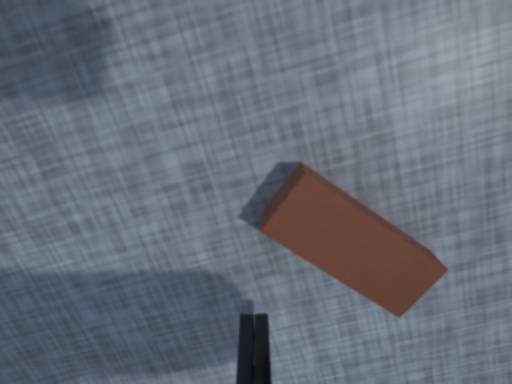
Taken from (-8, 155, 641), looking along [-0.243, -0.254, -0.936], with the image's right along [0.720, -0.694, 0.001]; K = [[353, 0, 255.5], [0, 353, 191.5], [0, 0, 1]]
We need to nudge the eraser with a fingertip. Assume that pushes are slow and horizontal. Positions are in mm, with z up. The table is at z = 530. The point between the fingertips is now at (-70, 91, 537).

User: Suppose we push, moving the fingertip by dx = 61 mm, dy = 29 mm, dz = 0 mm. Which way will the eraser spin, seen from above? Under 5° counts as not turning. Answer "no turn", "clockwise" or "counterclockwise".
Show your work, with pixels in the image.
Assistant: The push goes from (254, 323) to (333, 156).
In the image, it goes mostly up.
The center of mass is at (351, 241).
The push's line passes left of the center of mass.
Pushing up, left of the center of mass, turns it clockwise.
Answer: clockwise
